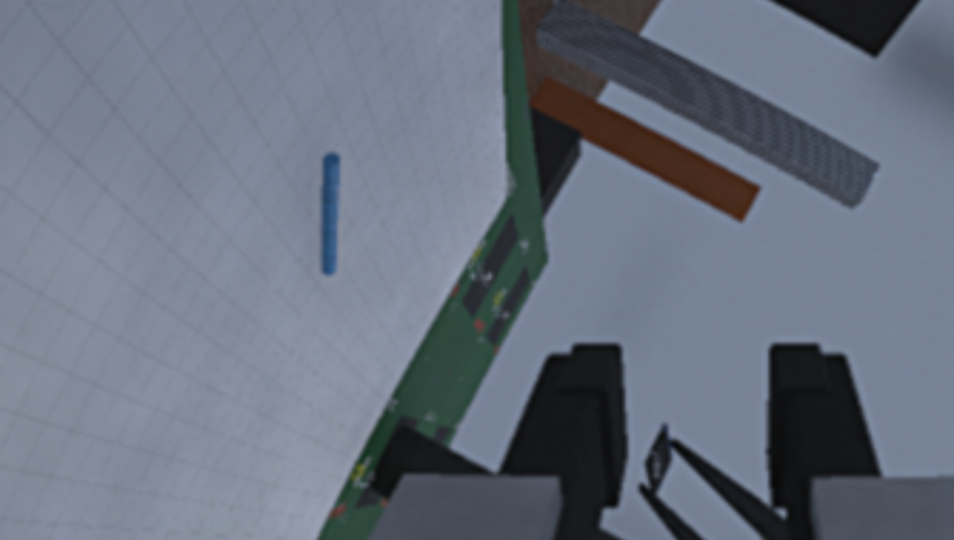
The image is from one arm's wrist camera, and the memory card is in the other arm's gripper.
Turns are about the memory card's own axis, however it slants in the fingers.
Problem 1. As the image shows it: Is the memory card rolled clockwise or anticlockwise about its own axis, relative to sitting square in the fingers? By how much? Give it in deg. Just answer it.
10.8 degrees anticlockwise
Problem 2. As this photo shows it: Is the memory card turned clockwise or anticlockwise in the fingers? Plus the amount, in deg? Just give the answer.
10.8 degrees anticlockwise
